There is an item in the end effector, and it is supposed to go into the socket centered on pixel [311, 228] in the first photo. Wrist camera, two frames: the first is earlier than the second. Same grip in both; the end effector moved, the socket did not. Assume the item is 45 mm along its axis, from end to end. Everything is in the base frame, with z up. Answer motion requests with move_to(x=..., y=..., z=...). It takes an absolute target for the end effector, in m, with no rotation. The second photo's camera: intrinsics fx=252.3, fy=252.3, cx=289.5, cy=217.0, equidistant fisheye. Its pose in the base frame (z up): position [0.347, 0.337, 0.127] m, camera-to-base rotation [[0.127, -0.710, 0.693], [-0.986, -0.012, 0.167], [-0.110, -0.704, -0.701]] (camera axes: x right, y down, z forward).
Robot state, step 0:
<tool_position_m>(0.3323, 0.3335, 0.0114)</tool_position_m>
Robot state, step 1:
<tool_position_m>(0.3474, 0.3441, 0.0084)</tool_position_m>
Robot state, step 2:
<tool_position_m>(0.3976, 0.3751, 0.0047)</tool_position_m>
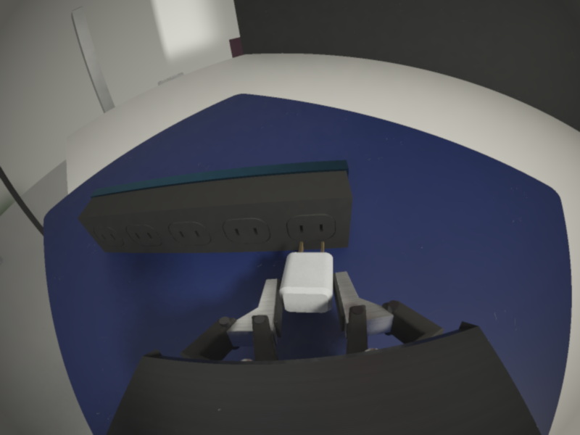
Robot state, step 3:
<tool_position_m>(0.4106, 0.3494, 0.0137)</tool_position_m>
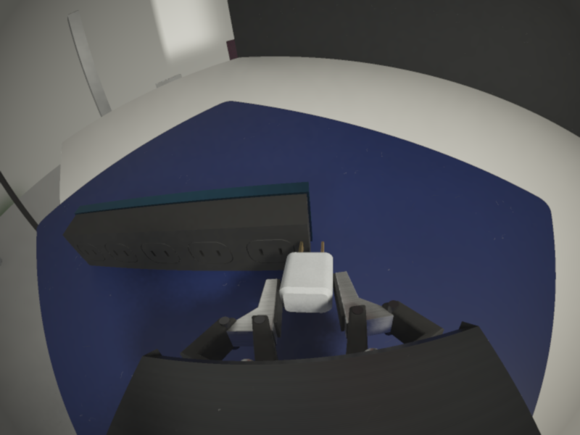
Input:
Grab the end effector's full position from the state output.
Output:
(0.4106, 0.3494, 0.0137)

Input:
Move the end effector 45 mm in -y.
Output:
move_to(x=0.4106, y=0.3044, z=0.0137)

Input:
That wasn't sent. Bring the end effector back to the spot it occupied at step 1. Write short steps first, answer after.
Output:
Now at (0.4106, 0.3494, 0.0137)
Move by (-0.0632, -0.0053, -0.0053)
x: 0.4106 - 0.0632 = 0.3474
y: 0.3494 - 0.0053 = 0.3441
z: 0.0137 - 0.0053 = 0.0084
Answer: move_to(x=0.3474, y=0.3441, z=0.0084)
